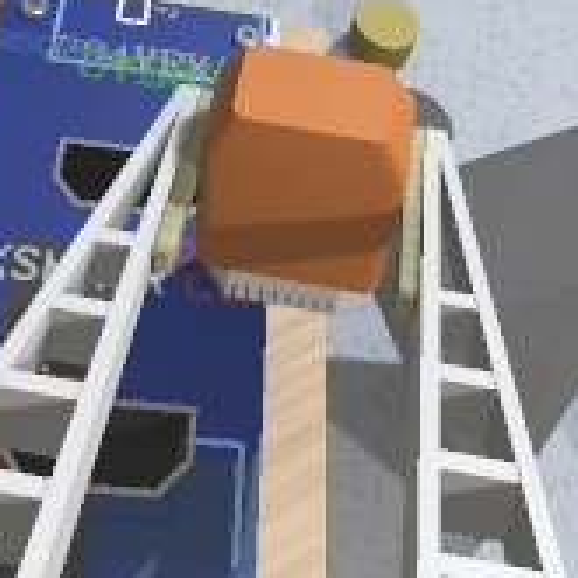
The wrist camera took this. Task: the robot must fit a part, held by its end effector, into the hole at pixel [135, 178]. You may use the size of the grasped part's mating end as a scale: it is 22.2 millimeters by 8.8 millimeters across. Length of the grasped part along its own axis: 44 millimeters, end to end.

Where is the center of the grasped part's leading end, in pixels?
(284, 275)
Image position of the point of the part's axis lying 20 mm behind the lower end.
(297, 201)
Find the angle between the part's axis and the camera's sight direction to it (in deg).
27°
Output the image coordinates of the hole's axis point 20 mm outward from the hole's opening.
(154, 100)
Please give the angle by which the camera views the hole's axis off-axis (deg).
32°
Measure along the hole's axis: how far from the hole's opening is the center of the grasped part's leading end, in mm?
3.1 mm
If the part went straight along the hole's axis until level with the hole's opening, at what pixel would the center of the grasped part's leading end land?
(280, 286)
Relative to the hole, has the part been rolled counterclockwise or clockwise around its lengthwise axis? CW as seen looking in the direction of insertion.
Clockwise
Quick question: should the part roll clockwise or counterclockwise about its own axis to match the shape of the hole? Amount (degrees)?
Counterclockwise, 8°
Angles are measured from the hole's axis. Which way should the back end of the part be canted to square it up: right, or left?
It should be canted right.
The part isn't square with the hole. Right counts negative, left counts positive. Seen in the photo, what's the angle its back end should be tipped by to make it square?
-7°
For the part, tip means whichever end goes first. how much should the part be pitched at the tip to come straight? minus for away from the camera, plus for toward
+3°
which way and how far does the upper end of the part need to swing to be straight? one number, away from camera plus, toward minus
+3°
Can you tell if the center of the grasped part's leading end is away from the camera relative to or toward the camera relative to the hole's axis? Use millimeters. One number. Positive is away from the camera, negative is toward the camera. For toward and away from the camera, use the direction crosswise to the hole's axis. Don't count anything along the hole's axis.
-9.1
